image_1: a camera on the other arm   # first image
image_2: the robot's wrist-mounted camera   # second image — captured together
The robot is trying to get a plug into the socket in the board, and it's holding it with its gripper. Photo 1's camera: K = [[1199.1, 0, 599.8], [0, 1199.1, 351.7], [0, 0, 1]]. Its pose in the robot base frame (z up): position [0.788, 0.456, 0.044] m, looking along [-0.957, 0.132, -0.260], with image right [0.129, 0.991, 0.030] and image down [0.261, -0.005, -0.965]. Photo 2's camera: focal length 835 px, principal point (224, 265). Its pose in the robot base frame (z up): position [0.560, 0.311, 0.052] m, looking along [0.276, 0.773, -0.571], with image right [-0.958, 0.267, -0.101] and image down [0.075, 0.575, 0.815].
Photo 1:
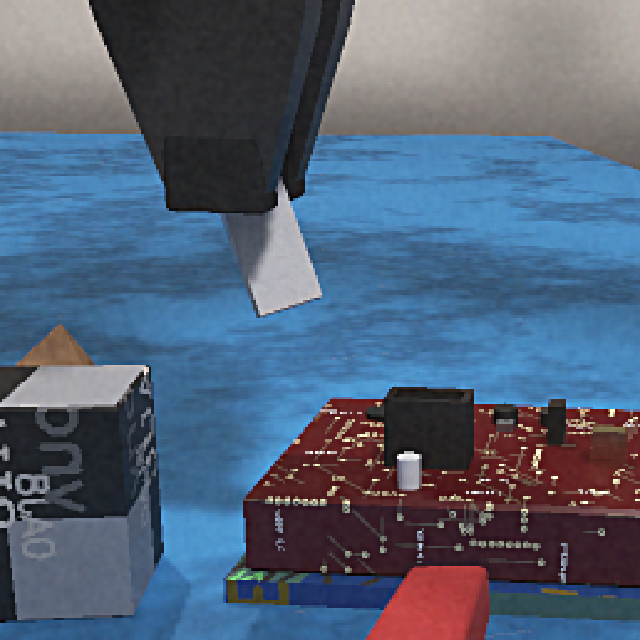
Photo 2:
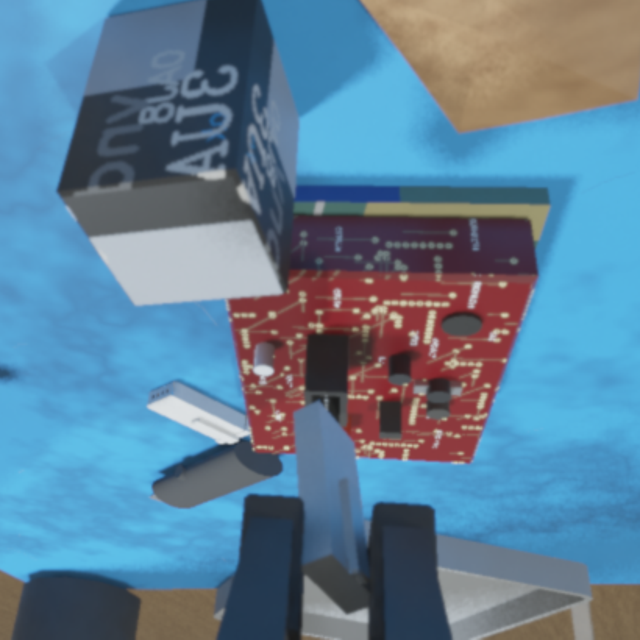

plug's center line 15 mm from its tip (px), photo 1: (260, 223)
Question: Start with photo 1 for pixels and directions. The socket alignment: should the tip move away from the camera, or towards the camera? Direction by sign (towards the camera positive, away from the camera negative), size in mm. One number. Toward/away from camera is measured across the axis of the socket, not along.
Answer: 5.9
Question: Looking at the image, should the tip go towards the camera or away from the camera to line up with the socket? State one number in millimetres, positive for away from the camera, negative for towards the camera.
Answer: -5.9
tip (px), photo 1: (290, 307)
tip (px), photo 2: (324, 426)
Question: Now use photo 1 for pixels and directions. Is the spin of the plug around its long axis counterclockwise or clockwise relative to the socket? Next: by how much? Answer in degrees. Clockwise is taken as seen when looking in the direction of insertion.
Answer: counterclockwise, 30°
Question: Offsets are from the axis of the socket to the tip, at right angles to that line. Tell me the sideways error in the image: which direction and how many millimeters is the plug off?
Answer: Left, 23.3 mm
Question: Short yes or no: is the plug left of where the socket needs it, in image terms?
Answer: Yes
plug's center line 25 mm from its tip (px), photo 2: (337, 564)
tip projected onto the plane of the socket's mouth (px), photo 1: (293, 388)
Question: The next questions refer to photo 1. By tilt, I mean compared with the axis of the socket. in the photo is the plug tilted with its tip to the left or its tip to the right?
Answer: right
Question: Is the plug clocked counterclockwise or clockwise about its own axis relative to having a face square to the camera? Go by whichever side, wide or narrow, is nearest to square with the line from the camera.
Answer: counterclockwise
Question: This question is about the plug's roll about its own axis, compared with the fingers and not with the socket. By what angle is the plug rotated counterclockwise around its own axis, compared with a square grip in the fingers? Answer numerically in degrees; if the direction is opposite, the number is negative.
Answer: 31
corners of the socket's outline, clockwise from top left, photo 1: (399, 388), (465, 391), (461, 400), (392, 397)
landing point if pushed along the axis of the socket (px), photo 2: (327, 346)
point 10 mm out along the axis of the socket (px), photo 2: (324, 459)
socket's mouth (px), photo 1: (429, 394)
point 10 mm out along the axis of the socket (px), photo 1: (429, 338)
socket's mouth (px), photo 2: (325, 409)
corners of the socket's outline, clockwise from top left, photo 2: (311, 394), (340, 396), (339, 423), (312, 422)
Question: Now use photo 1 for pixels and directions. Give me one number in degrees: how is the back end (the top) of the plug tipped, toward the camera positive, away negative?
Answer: -11°
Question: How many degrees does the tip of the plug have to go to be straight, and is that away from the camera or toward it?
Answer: 11°, away from the camera
